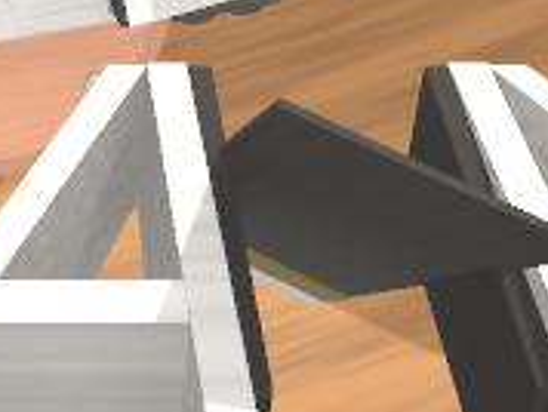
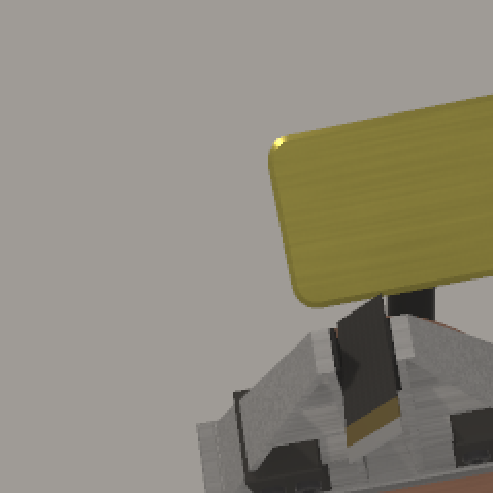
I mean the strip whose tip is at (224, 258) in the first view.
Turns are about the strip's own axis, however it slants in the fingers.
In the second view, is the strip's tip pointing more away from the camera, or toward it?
toward
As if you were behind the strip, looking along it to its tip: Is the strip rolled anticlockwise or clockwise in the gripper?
clockwise
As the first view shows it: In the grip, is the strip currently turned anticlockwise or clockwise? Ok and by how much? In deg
clockwise, 25 deg
